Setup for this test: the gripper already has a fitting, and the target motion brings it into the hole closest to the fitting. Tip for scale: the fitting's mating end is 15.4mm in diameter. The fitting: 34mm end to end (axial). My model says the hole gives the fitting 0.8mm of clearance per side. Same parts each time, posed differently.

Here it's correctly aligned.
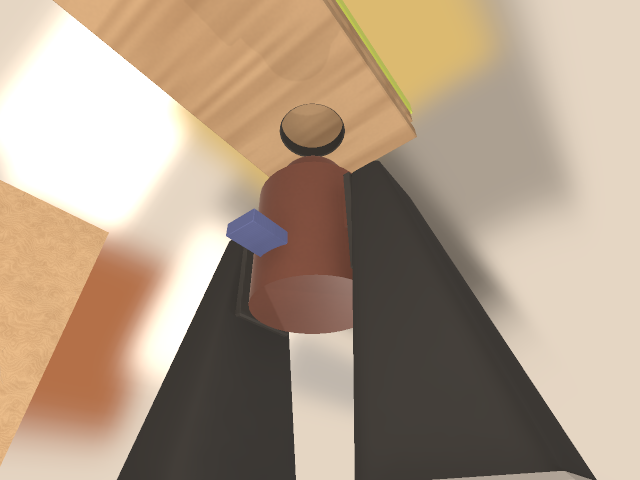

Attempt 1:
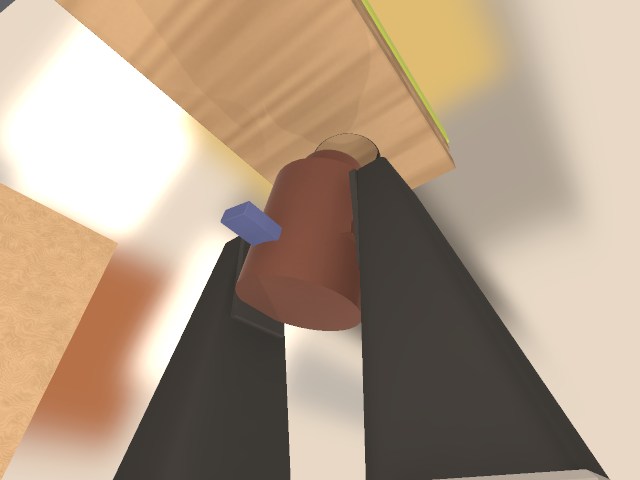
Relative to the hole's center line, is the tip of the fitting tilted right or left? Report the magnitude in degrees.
right, 13°
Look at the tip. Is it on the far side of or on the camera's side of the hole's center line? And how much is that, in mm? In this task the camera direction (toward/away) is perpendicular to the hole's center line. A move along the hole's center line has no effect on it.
camera's side, 4.0 mm
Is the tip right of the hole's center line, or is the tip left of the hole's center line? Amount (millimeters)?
left, 3.3 mm
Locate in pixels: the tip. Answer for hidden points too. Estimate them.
(333, 172)
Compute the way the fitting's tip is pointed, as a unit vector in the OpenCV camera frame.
[0.21, -0.83, 0.52]

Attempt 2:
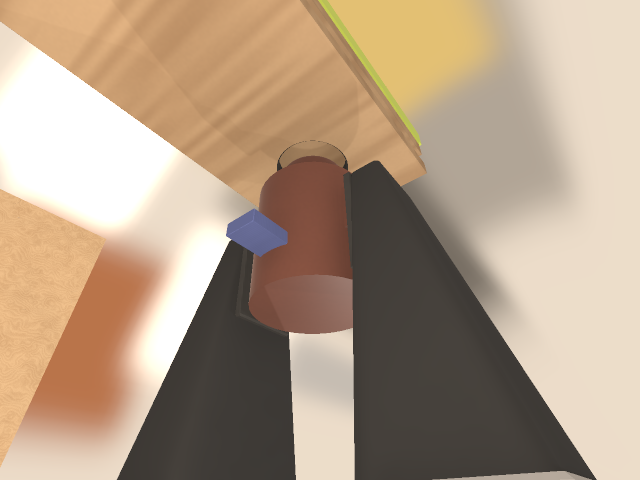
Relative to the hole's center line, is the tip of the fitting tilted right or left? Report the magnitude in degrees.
0°
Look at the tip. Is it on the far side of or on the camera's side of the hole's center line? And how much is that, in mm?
0.0 mm
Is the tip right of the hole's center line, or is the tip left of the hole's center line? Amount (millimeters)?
0.0 mm
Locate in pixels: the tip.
(312, 179)
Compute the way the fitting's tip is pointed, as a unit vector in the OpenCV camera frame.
[-0.02, -0.80, 0.60]

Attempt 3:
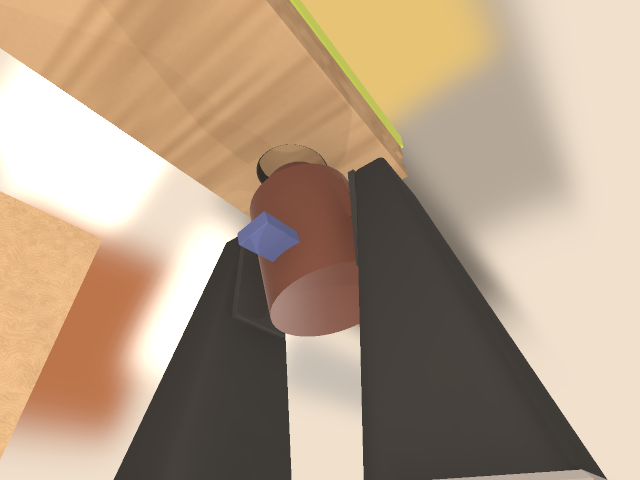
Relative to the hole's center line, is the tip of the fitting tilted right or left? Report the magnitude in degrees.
left, 13°
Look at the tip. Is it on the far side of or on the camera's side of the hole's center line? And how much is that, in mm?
far side, 1.6 mm
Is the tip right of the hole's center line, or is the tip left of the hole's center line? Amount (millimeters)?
right, 0.8 mm
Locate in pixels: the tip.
(295, 186)
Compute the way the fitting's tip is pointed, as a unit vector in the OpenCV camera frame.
[-0.26, -0.73, 0.63]
